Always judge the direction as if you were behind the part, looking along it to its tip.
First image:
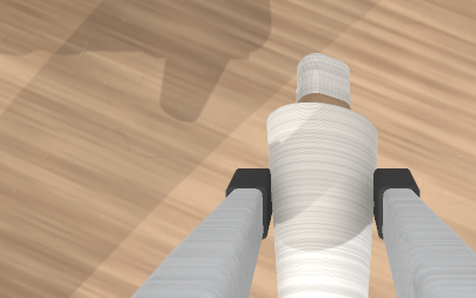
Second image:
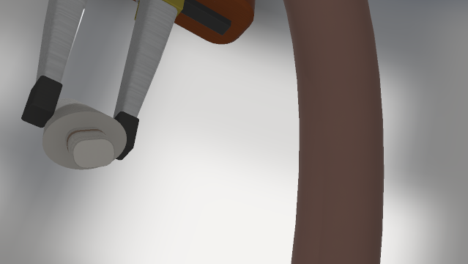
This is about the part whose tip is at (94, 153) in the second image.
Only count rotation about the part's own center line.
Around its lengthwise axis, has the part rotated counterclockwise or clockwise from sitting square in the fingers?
Clockwise

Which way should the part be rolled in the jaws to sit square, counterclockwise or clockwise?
Counterclockwise
